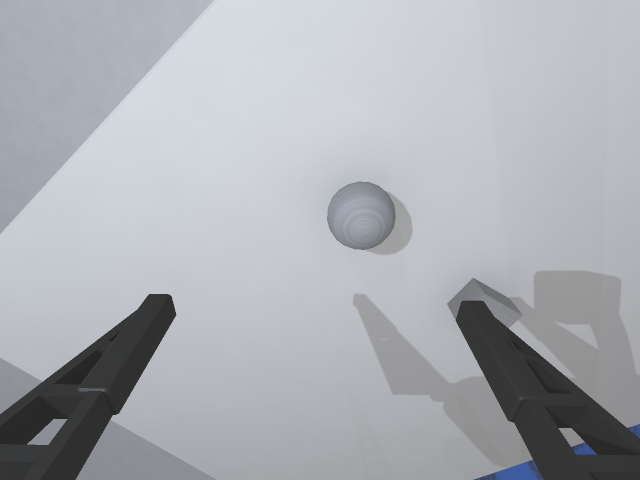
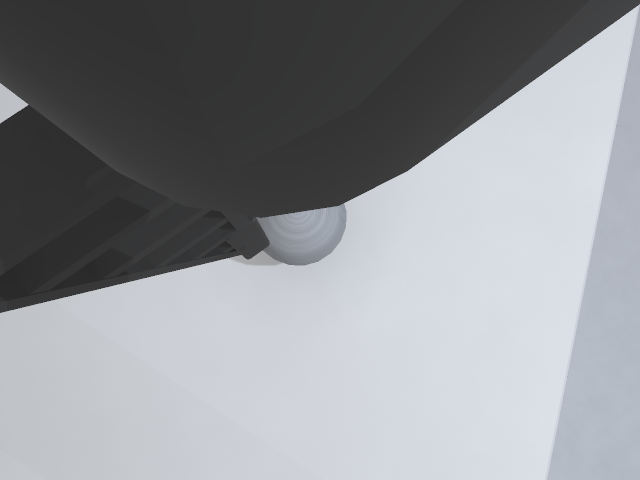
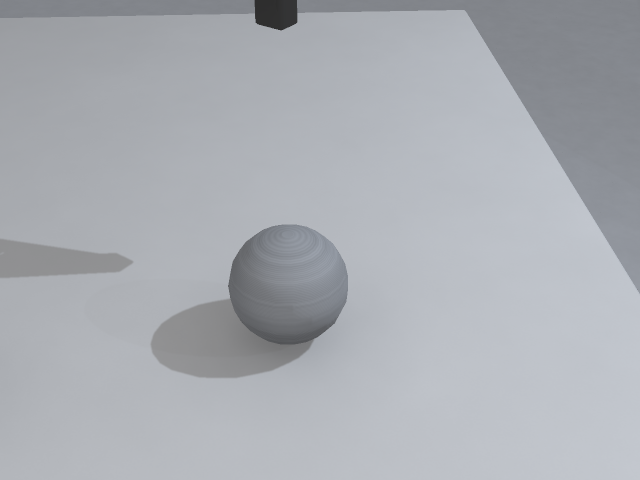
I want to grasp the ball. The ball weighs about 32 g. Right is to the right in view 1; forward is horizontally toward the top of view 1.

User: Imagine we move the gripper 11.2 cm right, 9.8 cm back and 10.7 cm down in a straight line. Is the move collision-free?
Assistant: Yes
